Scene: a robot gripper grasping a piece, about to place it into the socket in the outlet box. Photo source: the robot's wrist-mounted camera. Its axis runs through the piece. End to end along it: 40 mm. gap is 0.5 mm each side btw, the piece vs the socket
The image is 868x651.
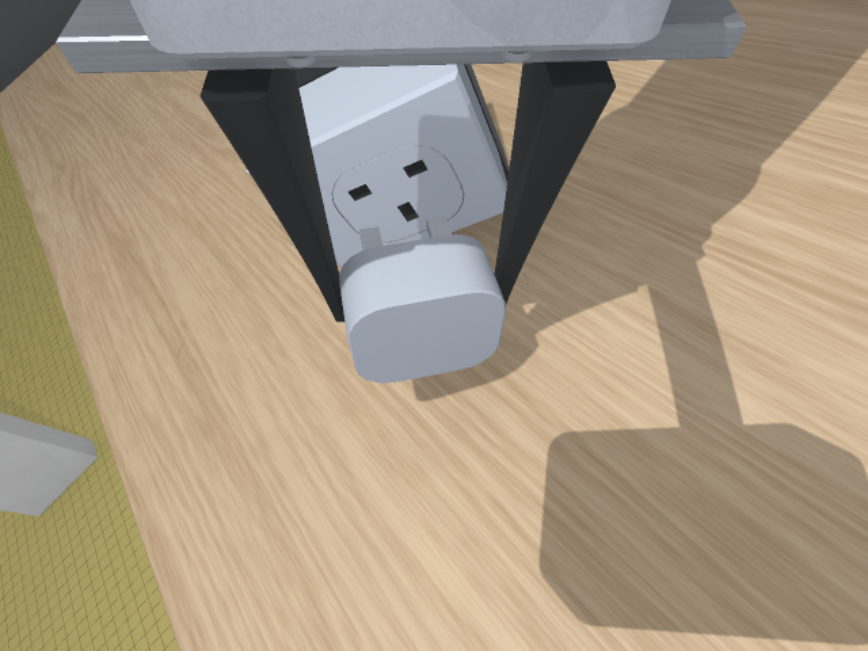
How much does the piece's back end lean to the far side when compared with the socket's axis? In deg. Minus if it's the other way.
-3

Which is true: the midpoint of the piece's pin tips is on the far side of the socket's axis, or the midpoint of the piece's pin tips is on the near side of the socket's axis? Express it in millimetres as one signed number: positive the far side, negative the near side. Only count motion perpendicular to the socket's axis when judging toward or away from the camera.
0

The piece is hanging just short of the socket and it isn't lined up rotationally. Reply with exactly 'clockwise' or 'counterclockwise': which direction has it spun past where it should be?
clockwise

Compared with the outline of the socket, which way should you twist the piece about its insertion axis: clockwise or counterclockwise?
Twist it counterclockwise.

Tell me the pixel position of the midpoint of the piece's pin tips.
(404, 246)

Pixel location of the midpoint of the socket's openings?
(399, 198)

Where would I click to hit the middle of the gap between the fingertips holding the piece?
(419, 311)

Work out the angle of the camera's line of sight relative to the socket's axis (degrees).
43

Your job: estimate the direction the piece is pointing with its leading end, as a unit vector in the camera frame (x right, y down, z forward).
[-0.22, -0.79, 0.57]

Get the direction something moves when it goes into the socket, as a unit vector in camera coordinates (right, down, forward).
[-0.11, -0.83, 0.54]

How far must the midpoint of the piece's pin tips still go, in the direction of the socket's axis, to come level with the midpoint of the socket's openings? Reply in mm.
24 mm

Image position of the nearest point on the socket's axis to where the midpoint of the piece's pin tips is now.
(404, 247)

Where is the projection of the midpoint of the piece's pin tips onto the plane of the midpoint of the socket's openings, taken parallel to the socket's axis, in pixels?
(399, 198)
